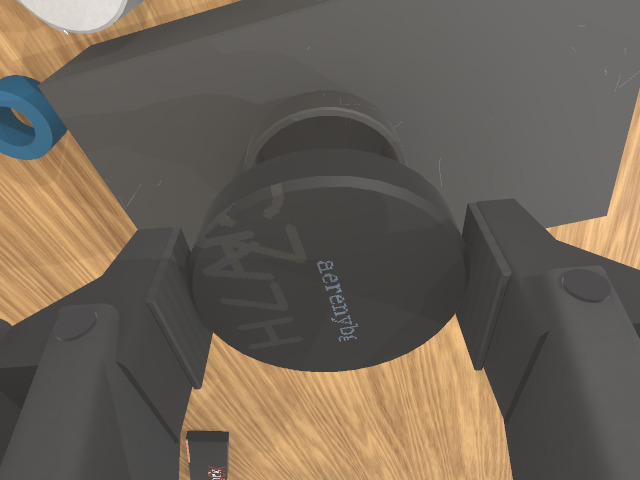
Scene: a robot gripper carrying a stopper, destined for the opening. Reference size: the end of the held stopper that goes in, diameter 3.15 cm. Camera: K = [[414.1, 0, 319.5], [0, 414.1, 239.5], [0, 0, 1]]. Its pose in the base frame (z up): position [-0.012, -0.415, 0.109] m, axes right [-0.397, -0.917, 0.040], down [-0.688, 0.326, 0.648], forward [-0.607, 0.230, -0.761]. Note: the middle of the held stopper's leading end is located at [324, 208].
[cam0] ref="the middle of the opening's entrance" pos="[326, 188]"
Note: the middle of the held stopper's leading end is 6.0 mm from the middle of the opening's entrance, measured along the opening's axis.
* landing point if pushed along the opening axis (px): [323, 191]
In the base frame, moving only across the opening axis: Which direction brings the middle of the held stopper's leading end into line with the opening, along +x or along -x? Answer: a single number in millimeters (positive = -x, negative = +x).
-0.6
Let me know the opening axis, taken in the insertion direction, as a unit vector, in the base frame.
[0.00, 0.00, -1.00]
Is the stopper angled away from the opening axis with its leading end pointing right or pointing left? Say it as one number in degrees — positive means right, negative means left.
1.1
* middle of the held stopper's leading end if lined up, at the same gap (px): [327, 204]
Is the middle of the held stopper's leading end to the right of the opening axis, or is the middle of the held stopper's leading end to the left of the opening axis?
left
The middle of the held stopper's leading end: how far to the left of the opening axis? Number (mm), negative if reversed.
0.7
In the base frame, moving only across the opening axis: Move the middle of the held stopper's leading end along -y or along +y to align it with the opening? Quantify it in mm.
-y, 0.9 mm
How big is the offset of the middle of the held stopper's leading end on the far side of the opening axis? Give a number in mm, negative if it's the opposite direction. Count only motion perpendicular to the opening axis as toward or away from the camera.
0.8
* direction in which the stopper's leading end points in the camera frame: [-0.02, -0.65, 0.76]
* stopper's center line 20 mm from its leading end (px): [328, 281]
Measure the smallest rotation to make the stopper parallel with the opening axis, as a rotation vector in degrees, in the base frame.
[1, 0, 0]
